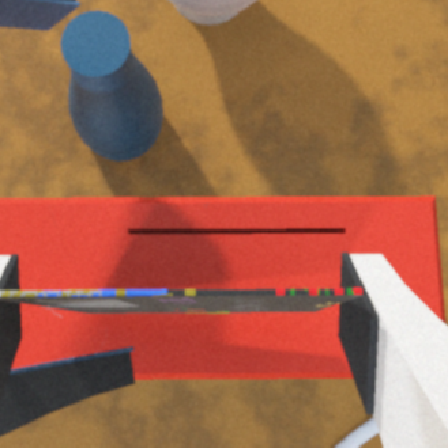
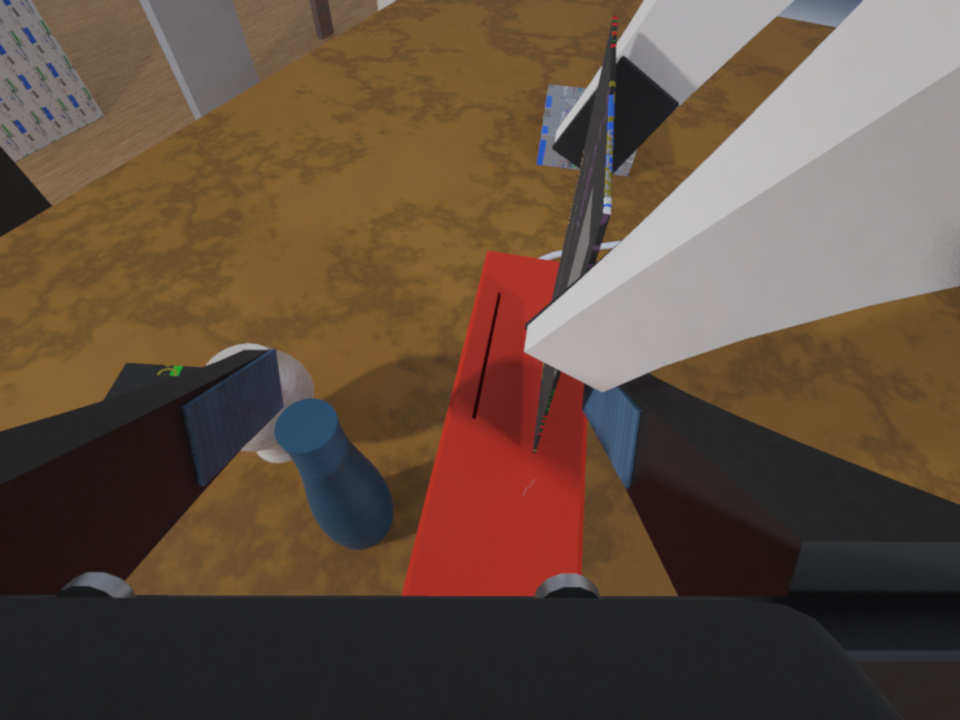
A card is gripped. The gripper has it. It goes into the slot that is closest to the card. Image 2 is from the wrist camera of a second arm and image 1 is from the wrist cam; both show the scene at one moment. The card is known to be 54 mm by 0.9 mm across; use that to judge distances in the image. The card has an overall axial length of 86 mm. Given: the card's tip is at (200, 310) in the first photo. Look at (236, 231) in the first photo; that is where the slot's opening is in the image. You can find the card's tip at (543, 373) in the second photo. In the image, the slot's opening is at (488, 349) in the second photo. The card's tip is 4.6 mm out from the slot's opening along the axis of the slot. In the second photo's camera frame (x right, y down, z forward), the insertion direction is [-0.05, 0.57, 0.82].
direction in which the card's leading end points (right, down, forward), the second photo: [0.00, 0.52, 0.85]
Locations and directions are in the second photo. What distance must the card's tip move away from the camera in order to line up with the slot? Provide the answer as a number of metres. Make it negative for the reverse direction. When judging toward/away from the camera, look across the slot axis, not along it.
0.009
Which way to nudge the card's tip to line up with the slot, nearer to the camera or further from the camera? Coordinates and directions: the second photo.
further
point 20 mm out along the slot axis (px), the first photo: (242, 223)
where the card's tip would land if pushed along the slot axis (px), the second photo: (540, 381)
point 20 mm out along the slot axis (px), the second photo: (492, 310)
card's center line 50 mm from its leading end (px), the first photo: (186, 302)
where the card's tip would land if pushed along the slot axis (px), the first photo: (199, 310)
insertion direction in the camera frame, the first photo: [-0.01, 0.26, 0.97]
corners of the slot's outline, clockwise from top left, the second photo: (497, 294), (501, 294), (476, 416), (472, 415)
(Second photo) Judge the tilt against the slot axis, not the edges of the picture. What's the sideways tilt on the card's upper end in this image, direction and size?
Left, 2°
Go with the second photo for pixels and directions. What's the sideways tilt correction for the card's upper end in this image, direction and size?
Right, 2°
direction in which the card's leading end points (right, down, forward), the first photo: [0.07, 0.29, 0.95]
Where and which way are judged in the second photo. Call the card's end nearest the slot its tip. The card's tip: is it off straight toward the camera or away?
Away, by 4°.
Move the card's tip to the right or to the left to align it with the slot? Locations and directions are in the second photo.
left
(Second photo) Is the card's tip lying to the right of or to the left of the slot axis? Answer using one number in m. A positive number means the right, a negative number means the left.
0.019
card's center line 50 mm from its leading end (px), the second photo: (570, 262)
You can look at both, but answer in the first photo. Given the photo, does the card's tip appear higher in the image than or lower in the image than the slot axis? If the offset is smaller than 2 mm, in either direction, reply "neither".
lower
